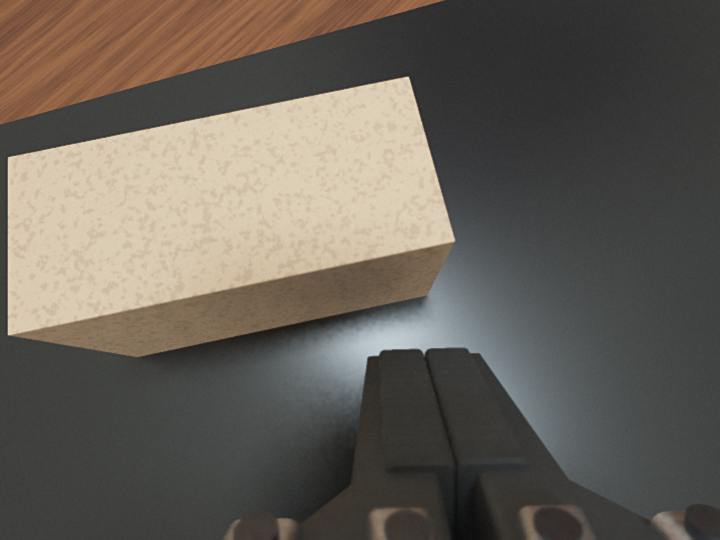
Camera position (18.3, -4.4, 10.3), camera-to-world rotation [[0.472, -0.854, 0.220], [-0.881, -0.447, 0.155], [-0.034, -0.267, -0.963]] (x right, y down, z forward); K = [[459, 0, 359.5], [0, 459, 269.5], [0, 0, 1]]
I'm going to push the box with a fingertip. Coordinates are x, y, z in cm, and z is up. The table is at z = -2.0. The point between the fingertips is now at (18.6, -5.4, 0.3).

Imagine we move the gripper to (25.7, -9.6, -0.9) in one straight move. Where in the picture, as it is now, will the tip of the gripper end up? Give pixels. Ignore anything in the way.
(694, 229)

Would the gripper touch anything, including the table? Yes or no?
No

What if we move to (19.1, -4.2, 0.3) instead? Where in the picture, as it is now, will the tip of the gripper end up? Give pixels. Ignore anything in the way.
(384, 357)

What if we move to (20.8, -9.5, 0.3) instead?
(649, 406)
